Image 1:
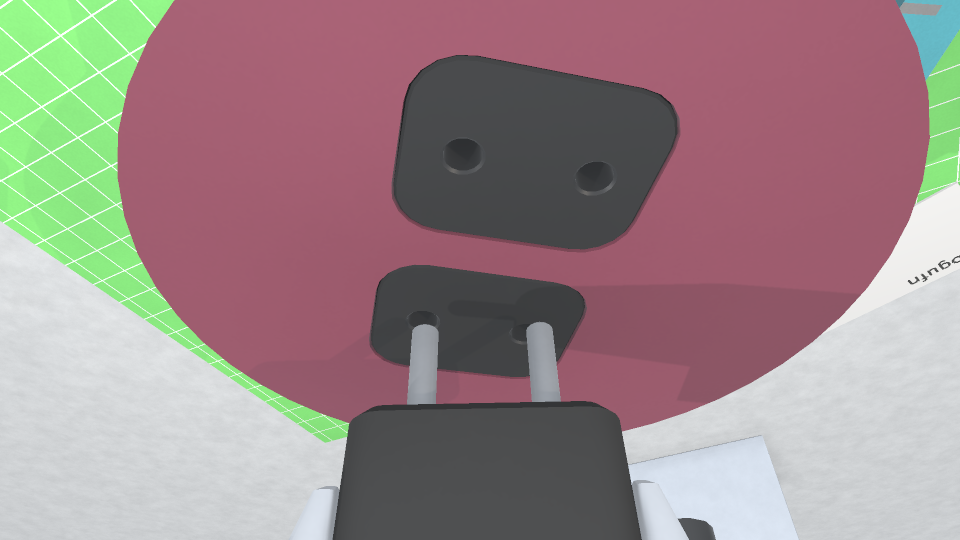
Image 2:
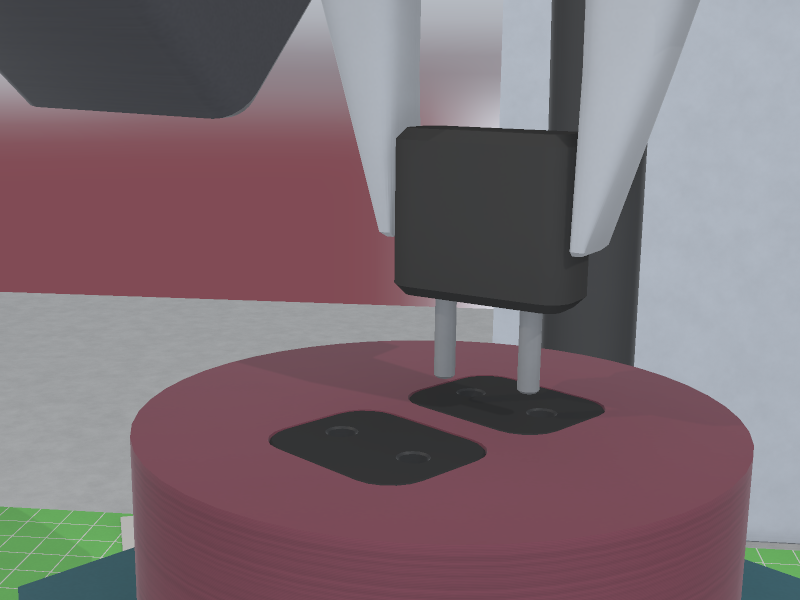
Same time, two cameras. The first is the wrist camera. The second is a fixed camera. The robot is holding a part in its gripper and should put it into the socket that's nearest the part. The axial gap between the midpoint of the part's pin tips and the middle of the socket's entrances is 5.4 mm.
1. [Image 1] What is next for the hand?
Turn the part 13° clockwise, as seen from its back end. Move the part 1.3 mm left and 6.8 mm to the far side. Then push it straight in.
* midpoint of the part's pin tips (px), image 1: (482, 329)
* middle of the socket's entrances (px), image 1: (474, 328)
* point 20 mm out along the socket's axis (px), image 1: (475, 428)
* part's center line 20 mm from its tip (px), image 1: (484, 438)
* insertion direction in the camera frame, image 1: [-0.01, -0.73, 0.68]
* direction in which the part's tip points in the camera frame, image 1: [-0.01, -0.73, 0.68]
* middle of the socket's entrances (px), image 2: (505, 402)
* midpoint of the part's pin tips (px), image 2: (485, 384)
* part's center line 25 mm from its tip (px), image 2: (488, 262)
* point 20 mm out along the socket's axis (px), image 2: (508, 308)
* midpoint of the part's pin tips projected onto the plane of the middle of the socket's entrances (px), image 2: (484, 409)
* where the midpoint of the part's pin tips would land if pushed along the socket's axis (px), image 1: (481, 304)
